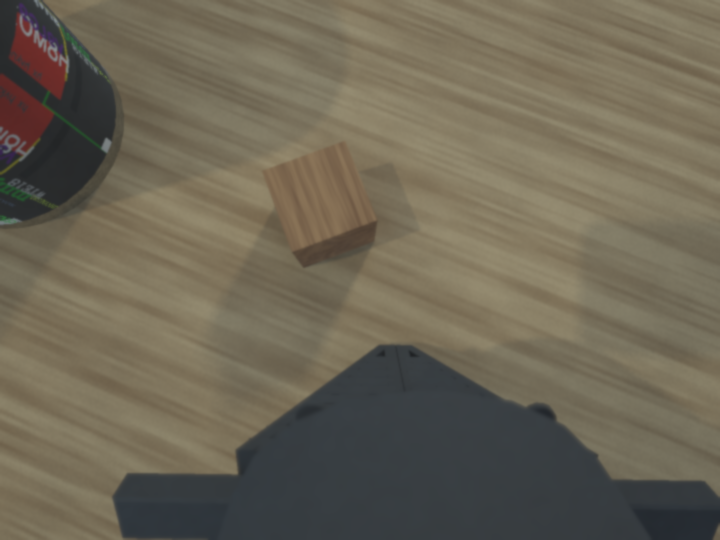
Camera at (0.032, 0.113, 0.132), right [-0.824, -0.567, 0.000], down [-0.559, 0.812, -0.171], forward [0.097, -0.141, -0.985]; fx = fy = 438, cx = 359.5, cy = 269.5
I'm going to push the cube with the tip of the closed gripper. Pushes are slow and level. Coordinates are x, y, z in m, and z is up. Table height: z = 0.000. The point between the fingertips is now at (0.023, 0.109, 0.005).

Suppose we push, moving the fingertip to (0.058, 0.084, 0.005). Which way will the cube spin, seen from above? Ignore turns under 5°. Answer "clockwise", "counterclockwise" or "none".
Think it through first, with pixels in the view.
The push goes from (395, 350) to (343, 213).
In the view, it goes mostly up.
The center of mass is at (322, 209). Projected to the push's height, it's at (324, 215).
The push's line passes right of the center of mass.
Pushing up, right of the center of mass, turns it counterclockwise.
Answer: counterclockwise

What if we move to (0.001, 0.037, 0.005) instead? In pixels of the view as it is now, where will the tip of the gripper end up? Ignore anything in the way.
(588, 193)
